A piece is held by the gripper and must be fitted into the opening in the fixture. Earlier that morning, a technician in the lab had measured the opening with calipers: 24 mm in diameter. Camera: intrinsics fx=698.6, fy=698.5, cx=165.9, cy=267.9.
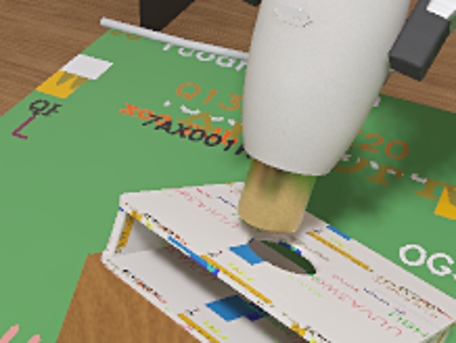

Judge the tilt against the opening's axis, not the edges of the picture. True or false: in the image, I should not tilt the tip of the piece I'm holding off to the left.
False
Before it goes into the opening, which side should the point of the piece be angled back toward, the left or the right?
It should be angled back toward the left.
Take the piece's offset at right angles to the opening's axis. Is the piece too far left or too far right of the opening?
left
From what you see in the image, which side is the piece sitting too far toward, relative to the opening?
The left
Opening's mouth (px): [283, 253]
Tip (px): [267, 219]
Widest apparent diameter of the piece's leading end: 62 px
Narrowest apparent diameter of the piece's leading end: 21 px
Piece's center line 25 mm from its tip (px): [290, 145]
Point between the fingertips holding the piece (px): [318, 29]
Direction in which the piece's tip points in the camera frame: [-0.22, 0.87, 0.44]
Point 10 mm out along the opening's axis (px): [296, 226]
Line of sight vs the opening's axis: 69°
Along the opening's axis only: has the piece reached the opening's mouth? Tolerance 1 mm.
No
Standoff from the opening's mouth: 7.7 mm
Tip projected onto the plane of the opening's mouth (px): [258, 240]
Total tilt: 5°
